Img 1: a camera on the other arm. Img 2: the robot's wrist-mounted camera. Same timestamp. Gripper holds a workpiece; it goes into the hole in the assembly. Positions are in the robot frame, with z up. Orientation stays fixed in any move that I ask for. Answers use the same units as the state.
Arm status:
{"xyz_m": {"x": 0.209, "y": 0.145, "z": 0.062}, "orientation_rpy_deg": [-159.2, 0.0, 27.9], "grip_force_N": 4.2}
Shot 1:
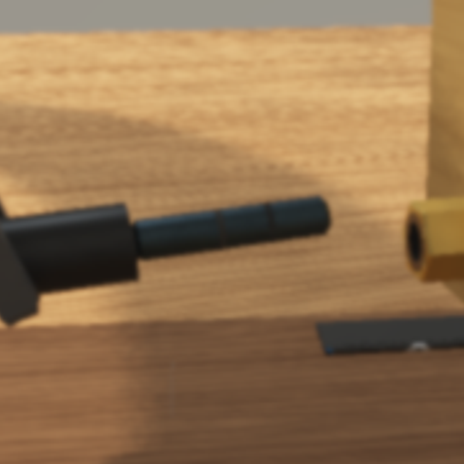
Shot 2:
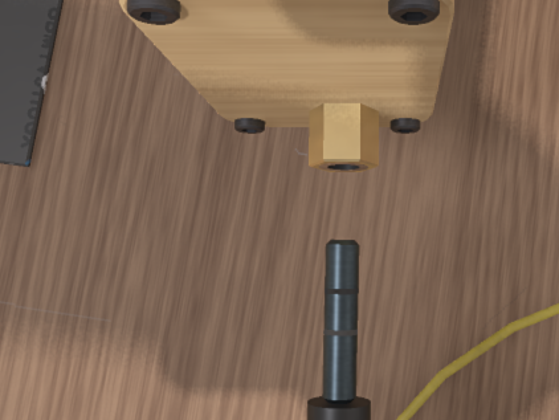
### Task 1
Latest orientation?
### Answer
[-159.2, 0.0, 27.9]
